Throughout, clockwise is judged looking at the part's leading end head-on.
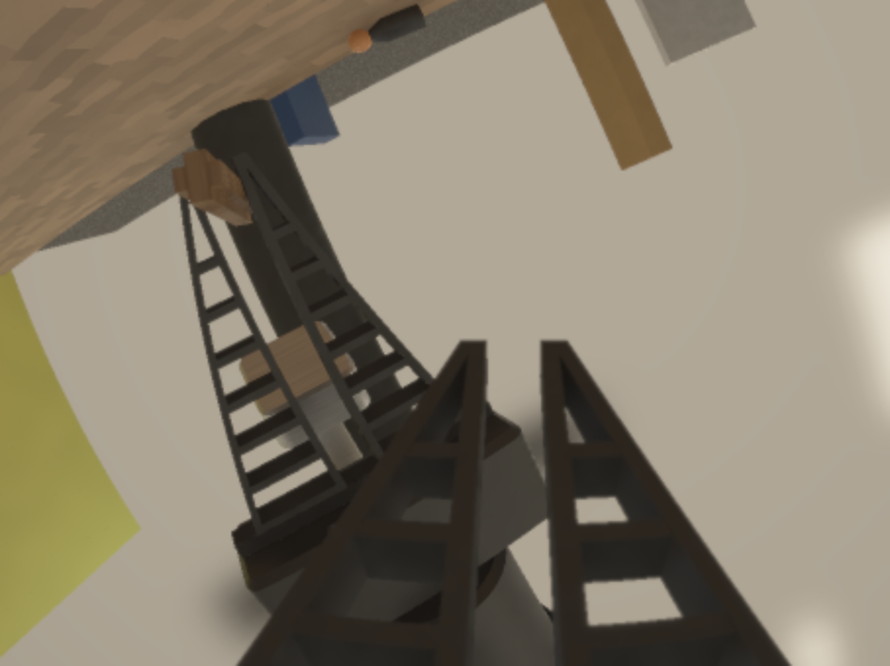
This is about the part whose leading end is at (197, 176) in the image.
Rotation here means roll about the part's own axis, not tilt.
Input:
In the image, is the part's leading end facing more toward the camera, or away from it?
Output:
Toward
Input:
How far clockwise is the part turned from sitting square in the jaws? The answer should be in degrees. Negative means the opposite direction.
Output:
15
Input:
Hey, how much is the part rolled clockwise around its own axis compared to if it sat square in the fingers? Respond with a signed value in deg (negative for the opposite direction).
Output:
15
